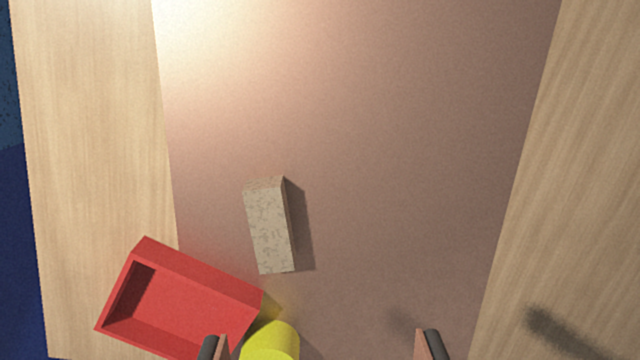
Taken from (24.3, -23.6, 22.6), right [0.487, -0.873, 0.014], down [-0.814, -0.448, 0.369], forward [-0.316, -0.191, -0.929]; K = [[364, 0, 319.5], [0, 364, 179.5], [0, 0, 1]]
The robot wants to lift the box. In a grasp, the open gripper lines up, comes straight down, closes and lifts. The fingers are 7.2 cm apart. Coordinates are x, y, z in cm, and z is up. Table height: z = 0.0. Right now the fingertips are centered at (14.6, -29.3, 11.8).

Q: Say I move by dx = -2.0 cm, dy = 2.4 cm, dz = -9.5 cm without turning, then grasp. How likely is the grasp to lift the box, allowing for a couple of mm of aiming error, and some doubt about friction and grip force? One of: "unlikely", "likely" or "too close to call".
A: unlikely

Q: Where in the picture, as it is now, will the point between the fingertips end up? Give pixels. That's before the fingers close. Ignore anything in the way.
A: (271, 234)
